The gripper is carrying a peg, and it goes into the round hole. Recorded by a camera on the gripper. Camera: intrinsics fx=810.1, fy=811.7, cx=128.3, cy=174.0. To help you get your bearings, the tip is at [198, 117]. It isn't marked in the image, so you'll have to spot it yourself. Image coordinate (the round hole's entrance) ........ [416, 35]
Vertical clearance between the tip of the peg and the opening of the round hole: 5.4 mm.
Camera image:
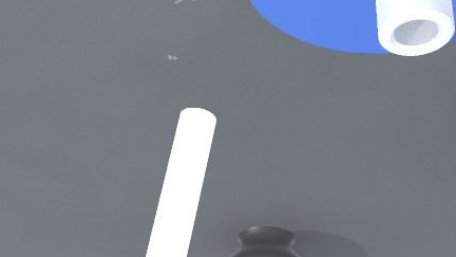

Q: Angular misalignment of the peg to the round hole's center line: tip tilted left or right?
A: Right

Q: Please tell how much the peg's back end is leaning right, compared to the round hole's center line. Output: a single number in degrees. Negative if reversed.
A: -9

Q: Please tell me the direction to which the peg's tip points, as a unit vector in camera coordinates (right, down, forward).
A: [0.23, -0.88, 0.42]

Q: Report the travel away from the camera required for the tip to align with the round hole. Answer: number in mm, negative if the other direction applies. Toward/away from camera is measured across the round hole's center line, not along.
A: -14.2

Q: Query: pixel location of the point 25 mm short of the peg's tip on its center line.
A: [169, 242]

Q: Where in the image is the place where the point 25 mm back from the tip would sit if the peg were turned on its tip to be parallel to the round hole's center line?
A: [191, 242]

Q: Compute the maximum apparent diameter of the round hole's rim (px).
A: 46 px

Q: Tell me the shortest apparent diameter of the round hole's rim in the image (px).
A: 26 px

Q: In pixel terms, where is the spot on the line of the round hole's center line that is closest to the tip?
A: [419, 62]

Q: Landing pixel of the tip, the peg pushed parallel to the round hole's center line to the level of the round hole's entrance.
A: [199, 93]

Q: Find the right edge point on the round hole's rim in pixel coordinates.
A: [438, 34]

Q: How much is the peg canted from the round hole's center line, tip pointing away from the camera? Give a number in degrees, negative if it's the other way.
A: -1

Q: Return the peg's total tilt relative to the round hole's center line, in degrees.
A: 9°
